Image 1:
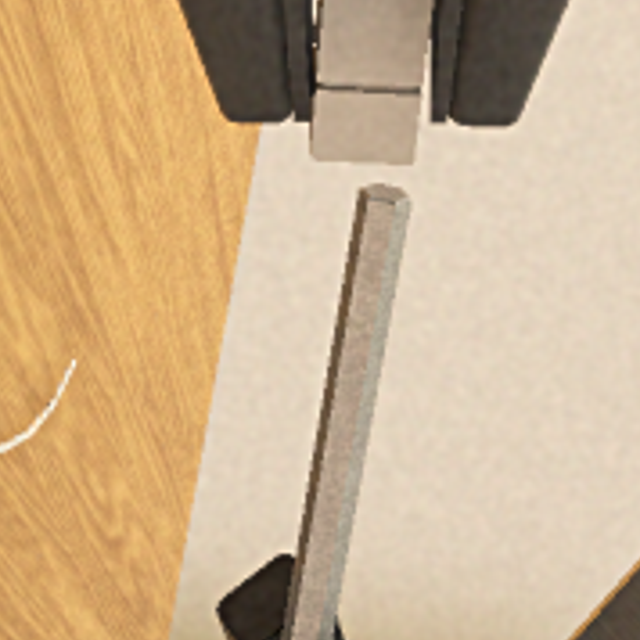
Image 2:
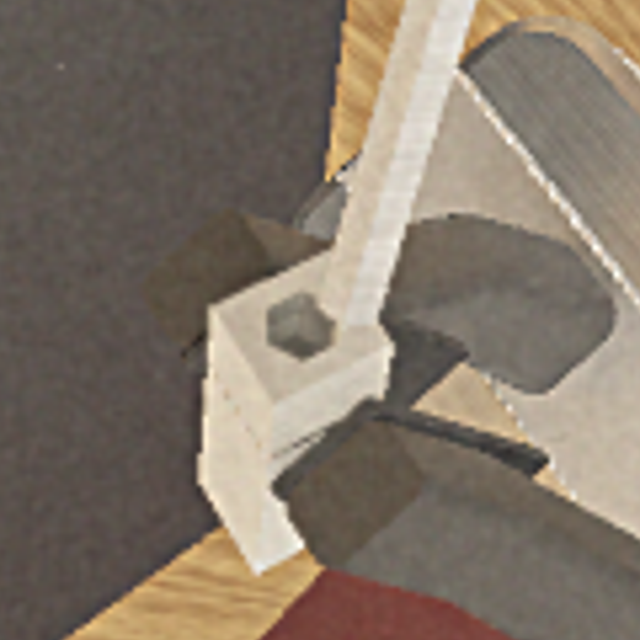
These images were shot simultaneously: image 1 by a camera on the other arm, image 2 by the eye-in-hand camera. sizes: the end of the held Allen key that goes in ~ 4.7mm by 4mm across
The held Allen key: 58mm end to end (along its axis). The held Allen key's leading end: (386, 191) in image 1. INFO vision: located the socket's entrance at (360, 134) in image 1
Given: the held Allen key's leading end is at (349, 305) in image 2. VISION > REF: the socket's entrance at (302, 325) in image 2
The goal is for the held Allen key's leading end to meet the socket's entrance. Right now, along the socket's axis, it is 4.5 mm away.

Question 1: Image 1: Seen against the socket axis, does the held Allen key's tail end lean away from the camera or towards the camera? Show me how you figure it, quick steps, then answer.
Leading end at (386, 191)
30 mm back along its center line: (331, 501)
If it were straight, that would be at (356, 460)
The difference has a component of 49.9 px towards the camera
At about 7.69 px/mm, that's 49.9 / 7.69 = 6.5 mm
Its tail end leans asin(6.5 / 30) = 13° that way, so its leading end points away from the camera
Answer: towards
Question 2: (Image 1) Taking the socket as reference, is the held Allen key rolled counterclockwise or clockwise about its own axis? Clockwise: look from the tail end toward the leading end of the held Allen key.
clockwise
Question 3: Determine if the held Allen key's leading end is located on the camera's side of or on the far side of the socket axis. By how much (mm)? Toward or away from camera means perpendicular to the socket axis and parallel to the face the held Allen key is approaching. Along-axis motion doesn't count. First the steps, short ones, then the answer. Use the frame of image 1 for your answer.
Image 1: leading end at (386, 191), socket at (360, 134)
Image 2: leading end at (349, 305), socket at (302, 325)
Let g be the gap along the axis, d the offset away from image 1's camera, and s the offset to the right in image 1
s ≈ 2.7 mm
In image 1 it looks 4.6 mm out along the axis: 0.86 g - 0.51 d + 0.01 s = 4.6
In image 2 it looks 2.9 mm across the axis (right is positive): -0.74 d + 0.67 s = 2.9
Solving: g = 4.4 mm, d = -1.5 mm
Answer: camera's side, 1.5 mm
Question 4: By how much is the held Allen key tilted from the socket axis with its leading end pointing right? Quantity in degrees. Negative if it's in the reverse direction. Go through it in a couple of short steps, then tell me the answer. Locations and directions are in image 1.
Leading end at (386, 191)
30 mm back along its center line: (331, 501)
If it were straight, that would be at (356, 460)
The difference has a component of 21.3 px left
At about 10.92 px/mm, that's 21.3 / 10.92 = 2.0 mm
Its tail end leans asin(2.0 / 30) = 4° that way, so its leading end points right
Answer: 4
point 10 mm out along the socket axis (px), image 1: (350, 232)
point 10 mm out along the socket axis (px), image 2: (312, 240)
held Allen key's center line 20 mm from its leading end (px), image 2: (417, 79)
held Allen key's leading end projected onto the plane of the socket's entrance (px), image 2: (344, 342)
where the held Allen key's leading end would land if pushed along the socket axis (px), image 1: (390, 146)
